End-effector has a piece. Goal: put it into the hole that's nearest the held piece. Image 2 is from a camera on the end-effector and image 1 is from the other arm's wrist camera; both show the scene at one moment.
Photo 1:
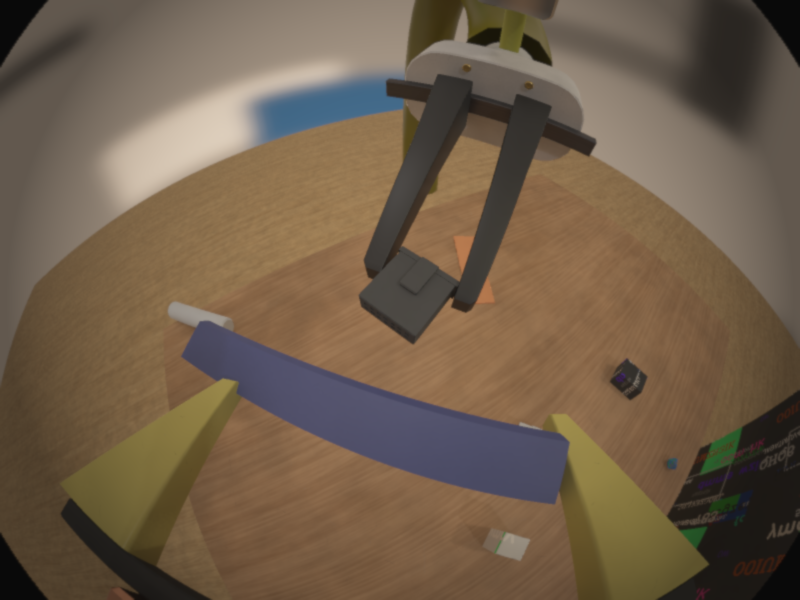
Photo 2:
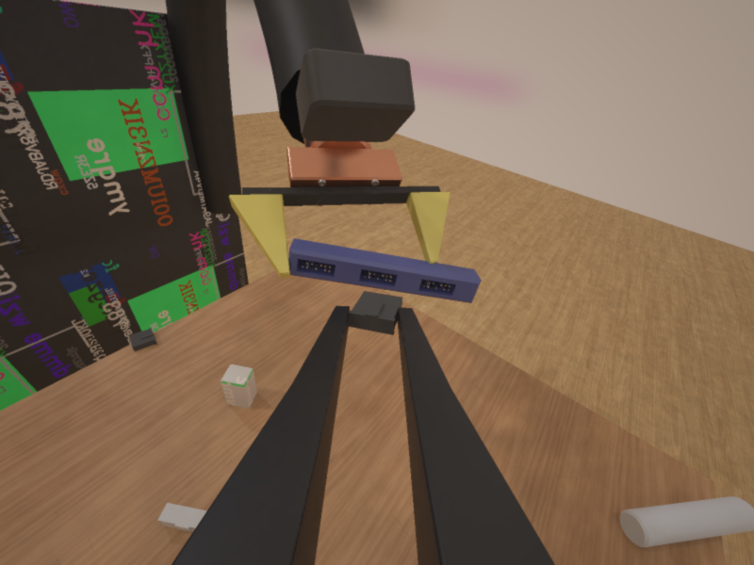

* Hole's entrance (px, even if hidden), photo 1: (363, 387)
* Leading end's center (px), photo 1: (385, 320)
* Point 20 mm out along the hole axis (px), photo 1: (389, 322)
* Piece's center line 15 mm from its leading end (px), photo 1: (416, 285)
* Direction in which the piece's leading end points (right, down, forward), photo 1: [-0.61, 0.70, -0.38]
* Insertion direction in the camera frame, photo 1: [-0.33, 0.83, -0.46]
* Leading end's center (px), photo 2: (383, 299)
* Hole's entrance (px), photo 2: (378, 278)
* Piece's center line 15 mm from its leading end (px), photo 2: (375, 315)
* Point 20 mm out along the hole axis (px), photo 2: (380, 296)
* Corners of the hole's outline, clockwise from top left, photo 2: (361, 269), (397, 275), (394, 286), (358, 281)
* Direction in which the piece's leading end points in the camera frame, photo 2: [0.28, -0.46, 0.84]
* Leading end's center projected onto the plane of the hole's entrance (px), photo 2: (380, 280)
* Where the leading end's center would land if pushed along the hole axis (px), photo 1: (359, 386)

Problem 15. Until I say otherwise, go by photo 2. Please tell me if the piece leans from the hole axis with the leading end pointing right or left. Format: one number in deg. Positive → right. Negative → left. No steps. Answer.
18

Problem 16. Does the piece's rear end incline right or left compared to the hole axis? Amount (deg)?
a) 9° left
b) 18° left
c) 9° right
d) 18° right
b

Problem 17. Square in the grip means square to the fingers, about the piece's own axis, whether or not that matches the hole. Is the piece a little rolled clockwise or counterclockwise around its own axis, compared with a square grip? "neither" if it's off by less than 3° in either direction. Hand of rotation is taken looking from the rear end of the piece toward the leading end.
neither

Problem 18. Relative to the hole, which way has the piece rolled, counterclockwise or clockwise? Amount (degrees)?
10° counterclockwise

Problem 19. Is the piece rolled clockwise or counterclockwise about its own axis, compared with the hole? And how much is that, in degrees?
10° counterclockwise

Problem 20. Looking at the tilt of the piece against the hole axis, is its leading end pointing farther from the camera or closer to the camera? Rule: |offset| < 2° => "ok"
Farther

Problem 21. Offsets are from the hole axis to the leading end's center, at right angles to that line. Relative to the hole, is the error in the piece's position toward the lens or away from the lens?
Away from the lens

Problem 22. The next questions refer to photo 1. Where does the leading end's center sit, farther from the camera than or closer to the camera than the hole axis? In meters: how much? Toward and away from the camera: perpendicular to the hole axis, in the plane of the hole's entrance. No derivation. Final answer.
0.002 m farther

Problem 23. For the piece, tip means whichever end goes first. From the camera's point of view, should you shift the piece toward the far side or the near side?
The near side
